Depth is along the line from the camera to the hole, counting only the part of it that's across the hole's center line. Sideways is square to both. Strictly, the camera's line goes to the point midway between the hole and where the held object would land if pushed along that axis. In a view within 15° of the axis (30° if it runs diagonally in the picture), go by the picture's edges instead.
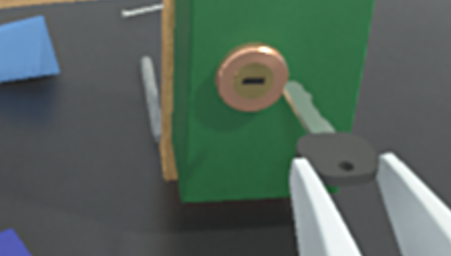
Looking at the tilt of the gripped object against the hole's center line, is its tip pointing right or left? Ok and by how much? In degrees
left, 3 deg
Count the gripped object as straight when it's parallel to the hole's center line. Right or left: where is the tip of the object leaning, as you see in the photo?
left
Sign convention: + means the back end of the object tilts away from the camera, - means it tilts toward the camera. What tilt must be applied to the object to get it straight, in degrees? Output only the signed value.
+2
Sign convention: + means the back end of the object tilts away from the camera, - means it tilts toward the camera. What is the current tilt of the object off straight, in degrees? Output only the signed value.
-2
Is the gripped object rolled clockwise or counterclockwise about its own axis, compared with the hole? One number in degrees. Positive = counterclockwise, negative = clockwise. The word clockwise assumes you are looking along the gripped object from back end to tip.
0
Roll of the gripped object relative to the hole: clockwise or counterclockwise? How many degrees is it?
0 deg
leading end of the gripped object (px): (291, 84)
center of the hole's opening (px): (253, 81)
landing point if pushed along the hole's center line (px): (285, 71)
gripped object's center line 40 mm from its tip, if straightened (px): (332, 168)
